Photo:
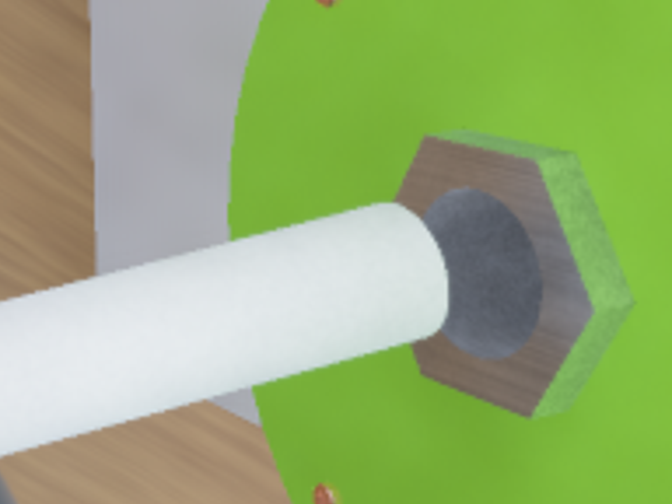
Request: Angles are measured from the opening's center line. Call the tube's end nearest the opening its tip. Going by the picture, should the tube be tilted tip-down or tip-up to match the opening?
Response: tip-down
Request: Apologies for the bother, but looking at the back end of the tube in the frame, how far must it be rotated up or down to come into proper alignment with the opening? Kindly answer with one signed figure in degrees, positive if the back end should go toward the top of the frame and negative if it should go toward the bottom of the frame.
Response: +4°
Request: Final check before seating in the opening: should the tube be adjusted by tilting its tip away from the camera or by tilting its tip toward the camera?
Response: It should be adjusted by tilting its tip 5° away from the camera.
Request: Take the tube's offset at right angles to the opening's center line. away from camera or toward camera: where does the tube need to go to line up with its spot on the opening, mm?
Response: away from camera, 0.9 mm
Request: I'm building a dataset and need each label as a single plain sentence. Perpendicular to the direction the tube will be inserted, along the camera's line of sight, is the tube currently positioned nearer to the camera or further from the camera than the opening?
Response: It is positioned nearer to the camera.
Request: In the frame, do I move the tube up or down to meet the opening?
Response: down
